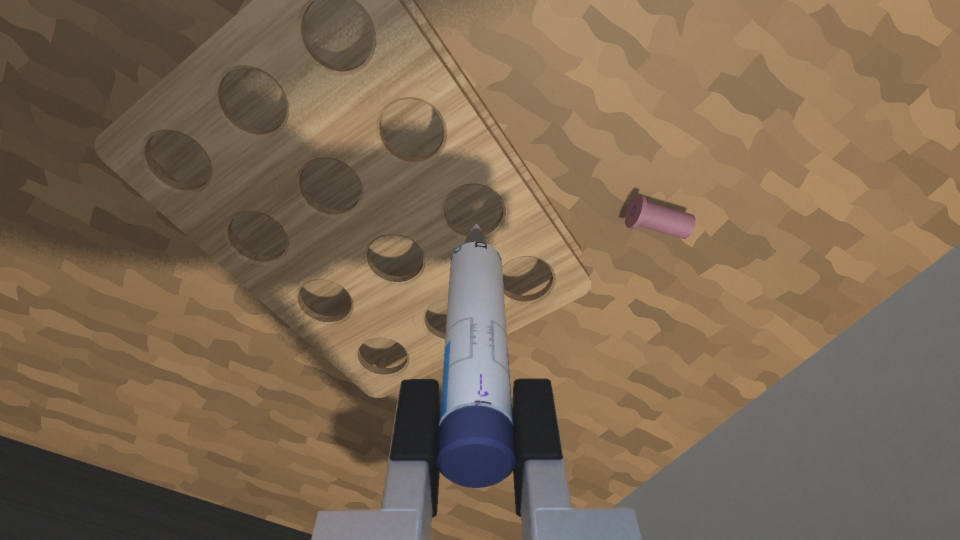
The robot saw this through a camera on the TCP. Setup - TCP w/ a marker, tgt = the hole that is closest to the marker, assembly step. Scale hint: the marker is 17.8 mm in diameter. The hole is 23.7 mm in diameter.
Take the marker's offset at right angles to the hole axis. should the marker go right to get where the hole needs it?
no
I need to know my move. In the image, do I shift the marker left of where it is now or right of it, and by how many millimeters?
Left of it, 1 mm
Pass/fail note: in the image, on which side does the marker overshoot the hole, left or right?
Right
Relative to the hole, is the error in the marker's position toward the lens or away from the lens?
Away from the lens
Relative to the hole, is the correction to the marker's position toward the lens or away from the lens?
Toward the lens
